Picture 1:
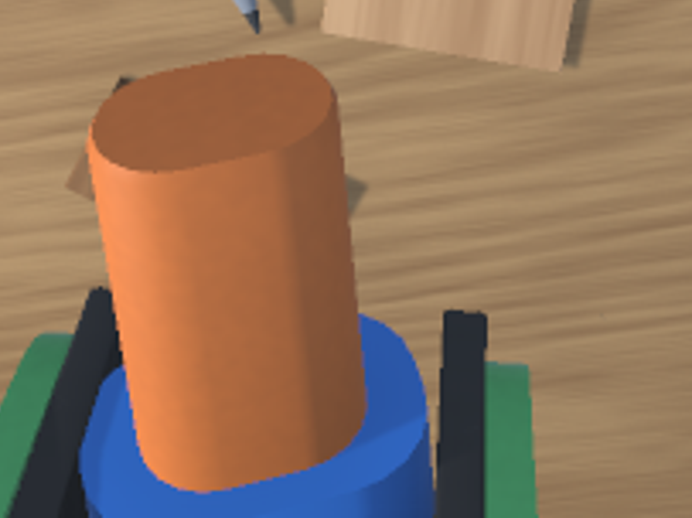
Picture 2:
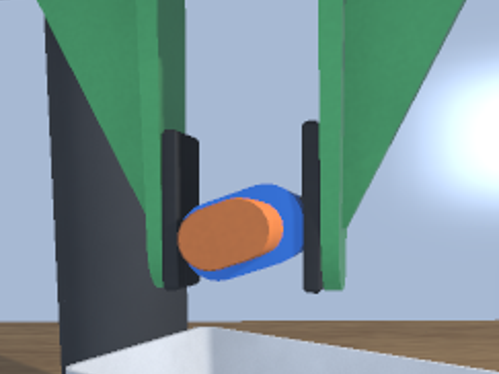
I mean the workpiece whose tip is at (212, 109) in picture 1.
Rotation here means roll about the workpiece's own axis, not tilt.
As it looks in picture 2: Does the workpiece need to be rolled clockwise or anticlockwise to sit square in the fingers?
Clockwise
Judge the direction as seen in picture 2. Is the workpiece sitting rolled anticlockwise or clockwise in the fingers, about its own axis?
Anticlockwise
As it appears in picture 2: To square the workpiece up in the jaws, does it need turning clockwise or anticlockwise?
Clockwise
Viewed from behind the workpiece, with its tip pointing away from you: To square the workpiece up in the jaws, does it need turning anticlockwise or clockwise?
Anticlockwise
